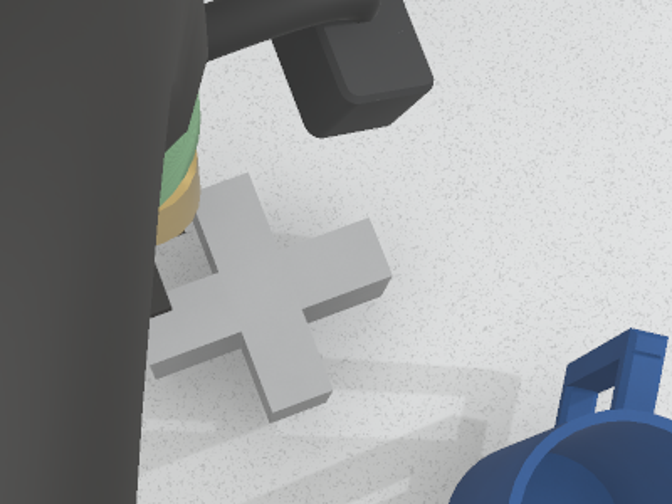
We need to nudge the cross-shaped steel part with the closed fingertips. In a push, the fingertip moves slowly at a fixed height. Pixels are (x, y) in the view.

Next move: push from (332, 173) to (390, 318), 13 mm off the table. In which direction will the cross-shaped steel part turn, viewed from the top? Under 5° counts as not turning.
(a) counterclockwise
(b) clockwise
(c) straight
b
